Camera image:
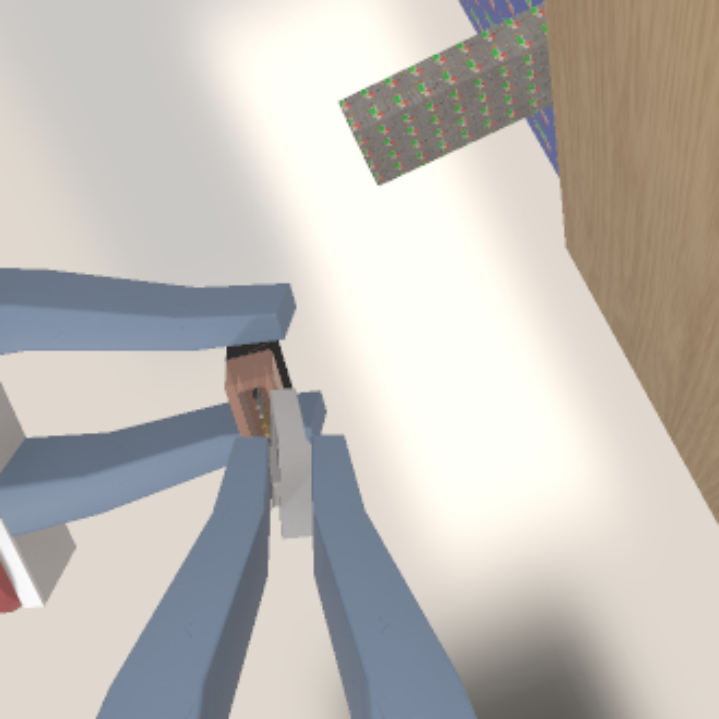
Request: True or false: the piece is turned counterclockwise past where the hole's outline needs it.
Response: False

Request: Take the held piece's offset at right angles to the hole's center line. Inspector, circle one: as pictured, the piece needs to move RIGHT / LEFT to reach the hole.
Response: Left

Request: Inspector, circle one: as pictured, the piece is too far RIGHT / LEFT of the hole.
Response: Right

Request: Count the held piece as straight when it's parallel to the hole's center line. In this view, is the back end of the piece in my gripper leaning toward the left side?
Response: No

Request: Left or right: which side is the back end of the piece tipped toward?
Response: Right

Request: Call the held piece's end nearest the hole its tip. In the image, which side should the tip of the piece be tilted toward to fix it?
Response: Right
